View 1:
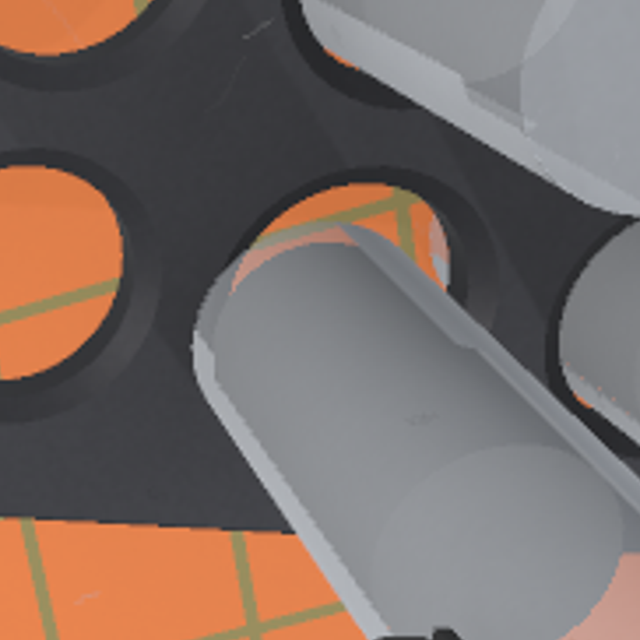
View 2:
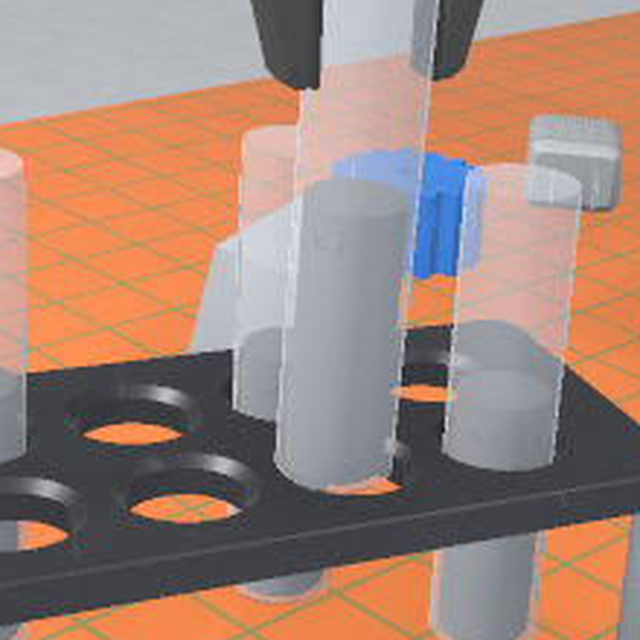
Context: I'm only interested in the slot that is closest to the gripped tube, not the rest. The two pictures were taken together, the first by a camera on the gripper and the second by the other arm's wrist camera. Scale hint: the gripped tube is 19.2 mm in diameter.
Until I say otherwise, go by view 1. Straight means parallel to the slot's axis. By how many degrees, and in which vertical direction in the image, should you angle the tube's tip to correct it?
3° down
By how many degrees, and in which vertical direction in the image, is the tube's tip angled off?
3° up
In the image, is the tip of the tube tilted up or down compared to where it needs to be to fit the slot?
up
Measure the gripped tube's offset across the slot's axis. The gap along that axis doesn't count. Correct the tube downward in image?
No
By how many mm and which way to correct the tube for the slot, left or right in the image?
3.8 mm right
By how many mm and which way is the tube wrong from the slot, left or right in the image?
3.8 mm left
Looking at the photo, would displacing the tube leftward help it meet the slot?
No
